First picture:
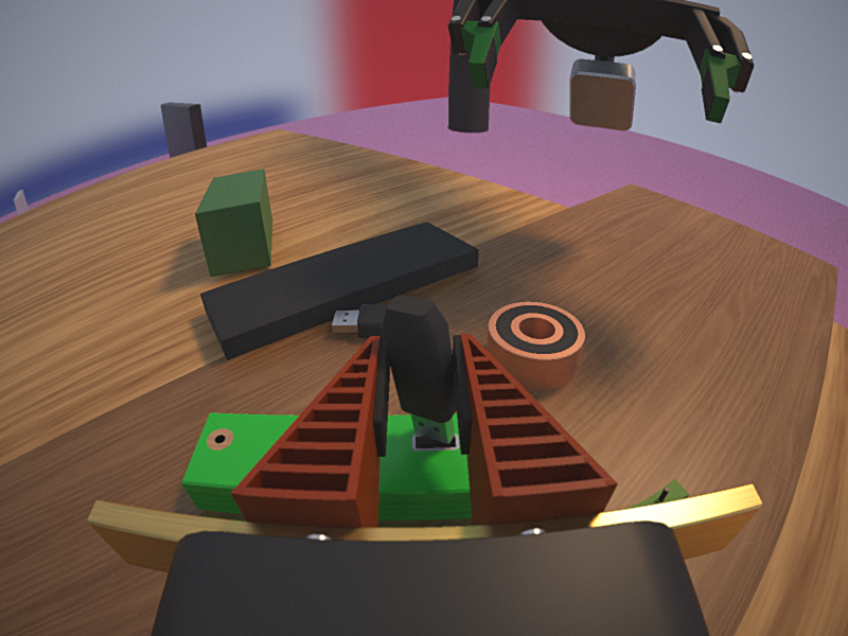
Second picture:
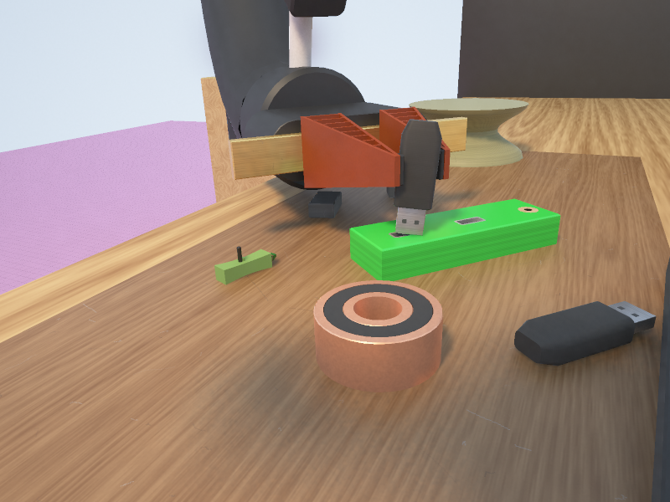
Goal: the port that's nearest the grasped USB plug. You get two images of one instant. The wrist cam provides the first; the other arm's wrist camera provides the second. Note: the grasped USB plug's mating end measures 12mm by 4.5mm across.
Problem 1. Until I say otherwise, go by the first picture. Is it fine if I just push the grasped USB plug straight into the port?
Not yet. Swing the grasped USB plug's back end 7 degrees right, pivoting on its bottom. Twist it 31 degrees counterclockwise, as seen from its back end. Move the grasped USB plug 2.7 mm towards the camera. Then guide it straight in.

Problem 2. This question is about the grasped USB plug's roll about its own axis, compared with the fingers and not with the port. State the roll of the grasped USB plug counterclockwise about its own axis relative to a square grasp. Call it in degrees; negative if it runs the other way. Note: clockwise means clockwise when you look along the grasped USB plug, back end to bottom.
-31
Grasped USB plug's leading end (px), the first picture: [434, 433]
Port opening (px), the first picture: [435, 442]
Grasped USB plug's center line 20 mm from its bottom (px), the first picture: [425, 387]
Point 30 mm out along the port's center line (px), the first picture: [435, 368]
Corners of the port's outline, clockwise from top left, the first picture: [415, 436], [455, 435], [456, 447], [415, 448]
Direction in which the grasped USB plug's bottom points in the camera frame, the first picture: [0.14, 0.81, 0.57]
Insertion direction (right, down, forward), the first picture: [0.01, 0.82, 0.57]
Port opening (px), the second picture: [405, 233]
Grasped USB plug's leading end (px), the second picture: [408, 233]
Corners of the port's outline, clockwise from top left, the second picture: [390, 233], [414, 229], [420, 232], [395, 237]
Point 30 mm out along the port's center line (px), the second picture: [406, 166]
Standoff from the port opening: 0.9 mm
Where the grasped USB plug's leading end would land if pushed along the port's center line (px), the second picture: [408, 235]
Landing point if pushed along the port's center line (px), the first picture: [434, 435]

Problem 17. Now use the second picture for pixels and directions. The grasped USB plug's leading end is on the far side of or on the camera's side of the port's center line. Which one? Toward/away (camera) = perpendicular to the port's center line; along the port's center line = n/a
Camera's side

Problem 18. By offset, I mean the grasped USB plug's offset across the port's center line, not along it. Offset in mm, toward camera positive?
2.3 mm
